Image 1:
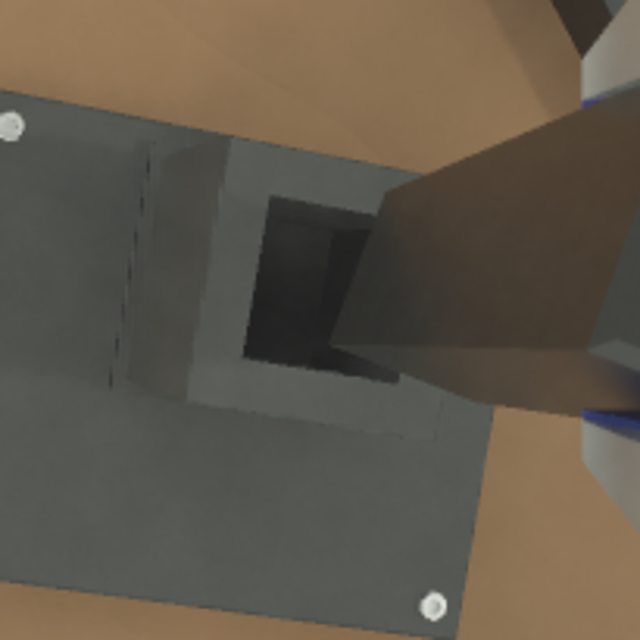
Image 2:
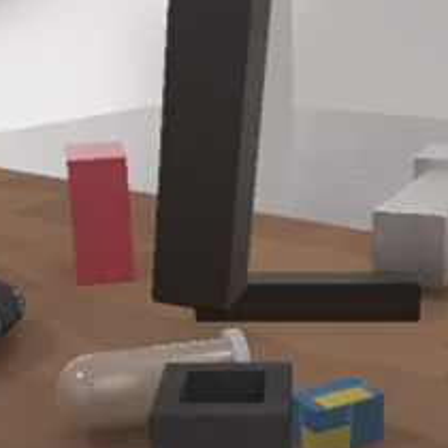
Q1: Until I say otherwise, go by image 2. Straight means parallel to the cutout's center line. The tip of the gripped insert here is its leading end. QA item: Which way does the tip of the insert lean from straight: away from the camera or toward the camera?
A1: The tip leans 2° away from the camera.

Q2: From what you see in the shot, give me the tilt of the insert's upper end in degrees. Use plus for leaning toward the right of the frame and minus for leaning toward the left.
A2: 6°

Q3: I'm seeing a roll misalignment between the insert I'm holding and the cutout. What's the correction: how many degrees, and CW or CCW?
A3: 11° CCW

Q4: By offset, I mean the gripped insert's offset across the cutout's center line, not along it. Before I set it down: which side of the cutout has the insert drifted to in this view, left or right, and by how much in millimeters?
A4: Left, 5 millimeters

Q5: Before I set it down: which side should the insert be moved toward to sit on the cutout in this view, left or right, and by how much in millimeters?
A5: Right, 5 millimeters

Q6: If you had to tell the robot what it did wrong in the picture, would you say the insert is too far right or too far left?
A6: I'd say it's too far left.
